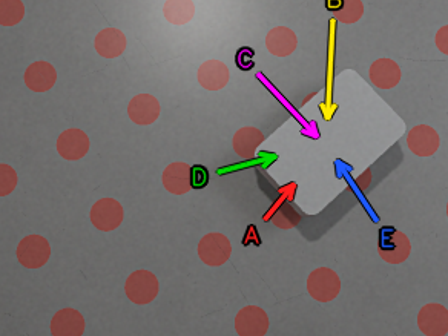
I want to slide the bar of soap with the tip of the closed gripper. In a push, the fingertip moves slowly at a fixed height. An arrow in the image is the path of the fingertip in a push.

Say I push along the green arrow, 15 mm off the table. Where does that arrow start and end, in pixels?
From (219, 171) to (274, 156)

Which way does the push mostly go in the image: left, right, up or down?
right

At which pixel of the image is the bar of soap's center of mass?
(327, 144)

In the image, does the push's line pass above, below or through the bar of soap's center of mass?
Through it

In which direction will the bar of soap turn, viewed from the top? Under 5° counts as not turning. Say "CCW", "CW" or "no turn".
no turn
